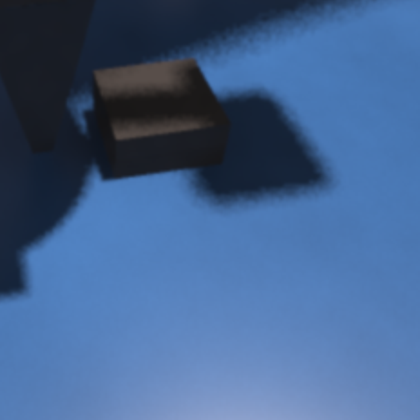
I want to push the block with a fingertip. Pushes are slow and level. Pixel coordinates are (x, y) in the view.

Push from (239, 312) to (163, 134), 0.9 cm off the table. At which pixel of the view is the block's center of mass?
(156, 116)

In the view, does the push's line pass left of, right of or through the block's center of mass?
Through it

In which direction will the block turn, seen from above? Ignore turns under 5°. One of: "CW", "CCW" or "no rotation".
no rotation
